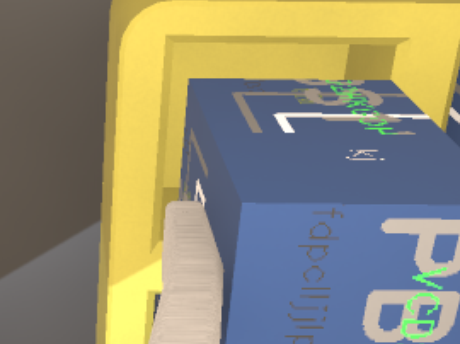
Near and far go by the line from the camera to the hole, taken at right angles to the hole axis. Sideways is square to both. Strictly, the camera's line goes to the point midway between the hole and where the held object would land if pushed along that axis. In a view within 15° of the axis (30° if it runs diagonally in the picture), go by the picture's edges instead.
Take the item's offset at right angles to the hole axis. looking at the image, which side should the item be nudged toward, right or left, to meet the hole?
right
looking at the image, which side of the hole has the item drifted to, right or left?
left
